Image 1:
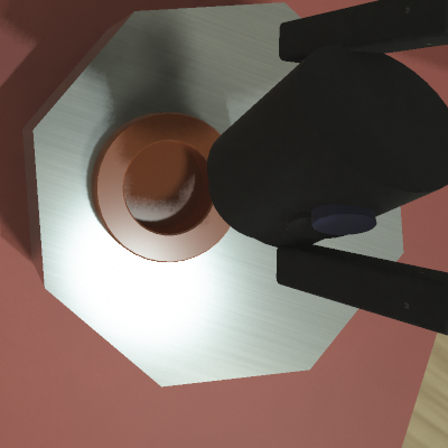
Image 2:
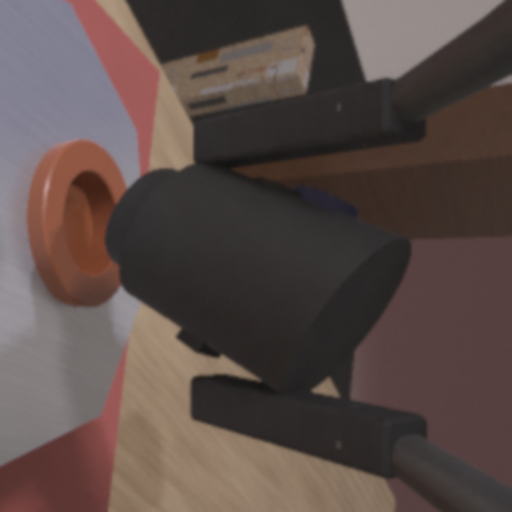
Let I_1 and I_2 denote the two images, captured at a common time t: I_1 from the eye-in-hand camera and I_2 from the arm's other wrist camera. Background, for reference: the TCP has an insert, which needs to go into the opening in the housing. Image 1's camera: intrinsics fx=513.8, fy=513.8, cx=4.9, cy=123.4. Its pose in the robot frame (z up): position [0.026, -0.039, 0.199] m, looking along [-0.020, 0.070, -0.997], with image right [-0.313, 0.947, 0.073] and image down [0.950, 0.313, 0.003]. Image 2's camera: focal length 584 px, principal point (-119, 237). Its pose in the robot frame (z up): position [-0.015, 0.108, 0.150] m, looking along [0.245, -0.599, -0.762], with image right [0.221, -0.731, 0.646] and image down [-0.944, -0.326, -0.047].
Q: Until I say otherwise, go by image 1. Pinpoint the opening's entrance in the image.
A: (169, 187)
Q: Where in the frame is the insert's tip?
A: (250, 196)
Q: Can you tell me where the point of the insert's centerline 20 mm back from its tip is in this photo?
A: (321, 150)
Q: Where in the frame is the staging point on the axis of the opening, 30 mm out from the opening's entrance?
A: (241, 210)
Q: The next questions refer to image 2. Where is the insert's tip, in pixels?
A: (141, 216)
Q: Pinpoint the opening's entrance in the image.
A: (93, 222)
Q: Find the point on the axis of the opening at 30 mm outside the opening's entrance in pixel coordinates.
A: (264, 210)
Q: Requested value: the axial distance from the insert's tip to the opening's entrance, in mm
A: 14.8
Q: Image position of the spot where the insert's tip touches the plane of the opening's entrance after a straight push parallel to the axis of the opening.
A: (64, 221)
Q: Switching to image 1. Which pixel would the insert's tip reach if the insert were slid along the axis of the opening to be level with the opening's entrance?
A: (214, 186)
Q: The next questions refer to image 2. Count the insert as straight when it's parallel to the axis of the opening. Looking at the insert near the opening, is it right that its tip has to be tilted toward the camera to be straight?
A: Yes
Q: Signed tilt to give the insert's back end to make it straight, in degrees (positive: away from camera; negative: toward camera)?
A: +9°
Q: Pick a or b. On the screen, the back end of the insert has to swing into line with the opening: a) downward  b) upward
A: b
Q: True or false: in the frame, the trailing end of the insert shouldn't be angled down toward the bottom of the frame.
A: True
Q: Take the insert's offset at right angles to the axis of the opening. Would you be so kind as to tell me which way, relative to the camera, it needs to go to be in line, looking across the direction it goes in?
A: Away from the camera
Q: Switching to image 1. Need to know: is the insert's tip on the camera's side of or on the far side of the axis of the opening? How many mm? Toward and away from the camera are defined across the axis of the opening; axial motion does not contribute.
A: 9.8 mm to the far side
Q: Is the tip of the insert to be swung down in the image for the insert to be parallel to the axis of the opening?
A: no
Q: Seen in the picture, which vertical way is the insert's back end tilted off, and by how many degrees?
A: Up, 30°
